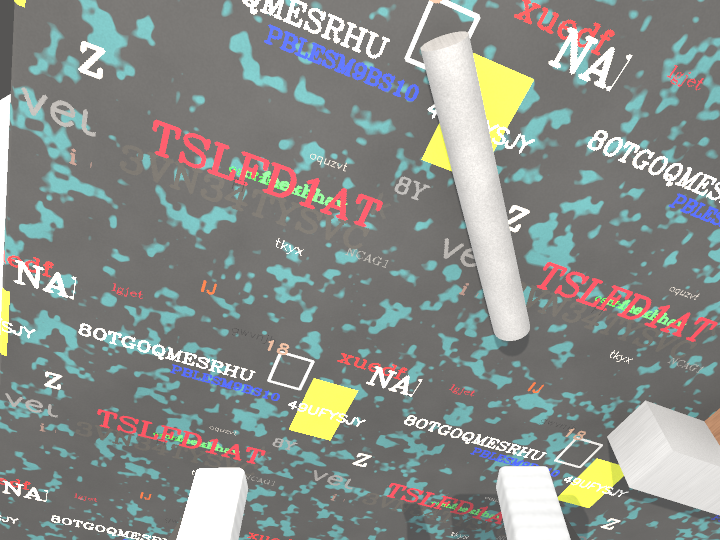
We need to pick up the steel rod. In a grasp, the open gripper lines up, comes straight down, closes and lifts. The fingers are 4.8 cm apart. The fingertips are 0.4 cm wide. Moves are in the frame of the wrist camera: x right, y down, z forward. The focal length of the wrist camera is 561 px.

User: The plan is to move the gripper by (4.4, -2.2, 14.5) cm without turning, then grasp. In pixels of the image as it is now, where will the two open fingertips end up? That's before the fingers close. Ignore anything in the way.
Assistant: (408, 310) and (515, 309)

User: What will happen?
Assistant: A finger hits the steel rod on the way in.

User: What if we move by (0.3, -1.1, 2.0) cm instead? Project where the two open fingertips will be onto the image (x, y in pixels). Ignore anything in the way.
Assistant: (279, 397) and (490, 395)
